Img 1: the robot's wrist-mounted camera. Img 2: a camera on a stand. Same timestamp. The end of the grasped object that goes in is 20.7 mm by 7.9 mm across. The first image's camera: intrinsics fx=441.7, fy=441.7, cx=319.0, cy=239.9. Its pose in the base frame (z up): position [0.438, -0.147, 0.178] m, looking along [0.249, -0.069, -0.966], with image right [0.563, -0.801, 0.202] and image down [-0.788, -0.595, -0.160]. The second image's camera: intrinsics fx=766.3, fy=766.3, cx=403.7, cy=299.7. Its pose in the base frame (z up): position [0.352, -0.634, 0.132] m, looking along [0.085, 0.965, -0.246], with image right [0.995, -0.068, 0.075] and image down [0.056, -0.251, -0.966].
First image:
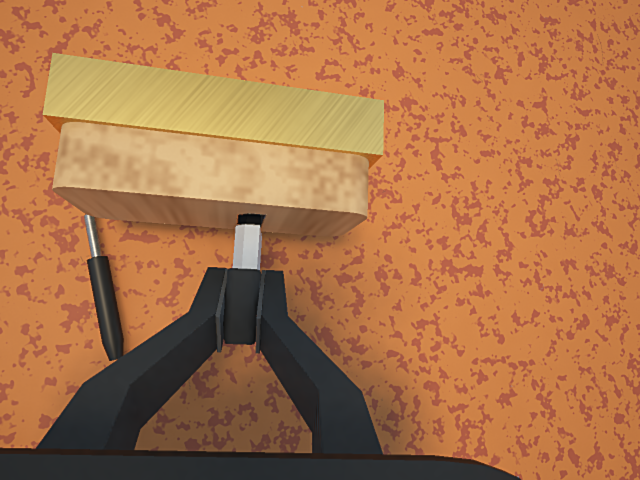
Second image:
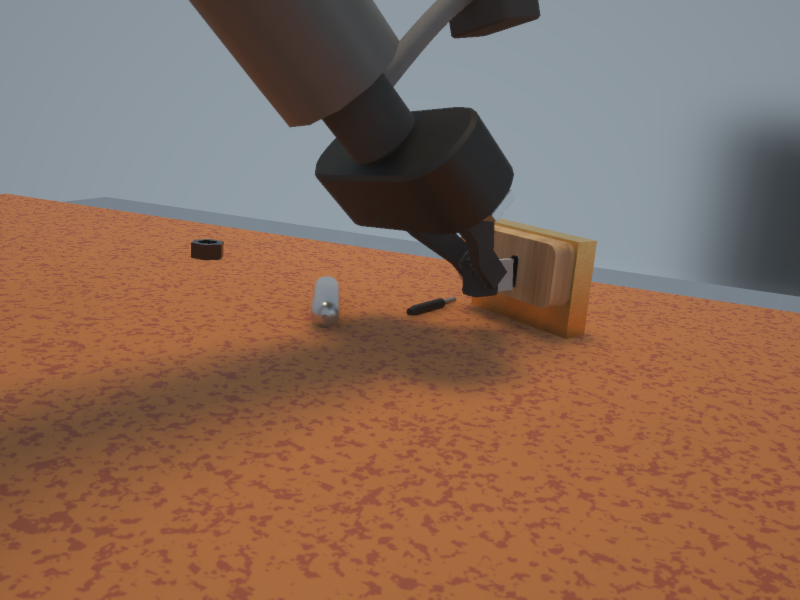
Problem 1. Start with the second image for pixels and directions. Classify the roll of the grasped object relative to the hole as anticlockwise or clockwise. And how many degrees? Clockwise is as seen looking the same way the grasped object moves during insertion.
Anticlockwise, 6 deg
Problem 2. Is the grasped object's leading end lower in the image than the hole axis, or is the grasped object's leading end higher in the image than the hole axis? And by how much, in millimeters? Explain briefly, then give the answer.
Tip at (508, 273), hole at (512, 270)
Gap along the axis ≈ 3.0 mm
Pushed straight in, it lands at (512, 273)
Its miss has a component of 2.8 px toward the bottom of the picture
Scale that way ≈ 1.48 px/mm
Offset = 2.8 / 1.48 = 1.9 mm
Final answer: Lower, 1.9 mm
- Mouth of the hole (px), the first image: (250, 220)
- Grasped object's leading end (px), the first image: (249, 230)
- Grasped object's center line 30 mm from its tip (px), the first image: (243, 319)
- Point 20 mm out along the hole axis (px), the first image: (246, 279)
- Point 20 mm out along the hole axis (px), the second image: (490, 272)
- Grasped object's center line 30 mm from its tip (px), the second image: (475, 276)
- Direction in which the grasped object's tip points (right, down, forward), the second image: [0.80, -0.09, 0.59]
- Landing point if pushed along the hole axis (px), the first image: (250, 221)
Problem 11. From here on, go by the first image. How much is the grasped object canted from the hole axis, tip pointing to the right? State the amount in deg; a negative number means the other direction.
0
